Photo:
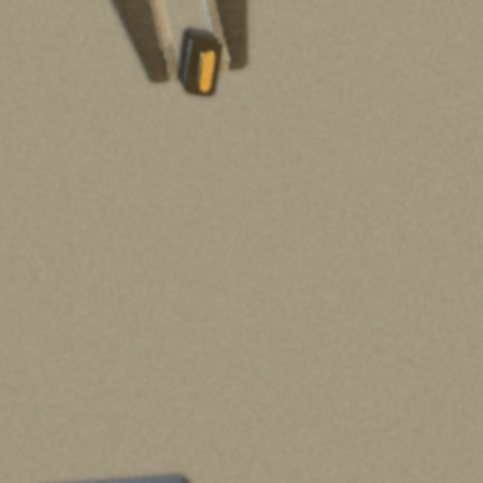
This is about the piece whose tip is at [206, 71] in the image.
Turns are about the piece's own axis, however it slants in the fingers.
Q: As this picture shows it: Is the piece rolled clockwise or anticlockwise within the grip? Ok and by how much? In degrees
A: Clockwise, 17.9°
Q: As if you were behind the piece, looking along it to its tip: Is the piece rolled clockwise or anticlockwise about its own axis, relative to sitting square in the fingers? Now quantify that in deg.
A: Anticlockwise, 17.9°
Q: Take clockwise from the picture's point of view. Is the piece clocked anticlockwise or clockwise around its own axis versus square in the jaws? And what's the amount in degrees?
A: Clockwise, 17.9°
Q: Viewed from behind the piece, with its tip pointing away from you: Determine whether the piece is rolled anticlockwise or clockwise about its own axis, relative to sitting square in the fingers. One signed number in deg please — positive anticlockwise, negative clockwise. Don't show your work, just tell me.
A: +17.9
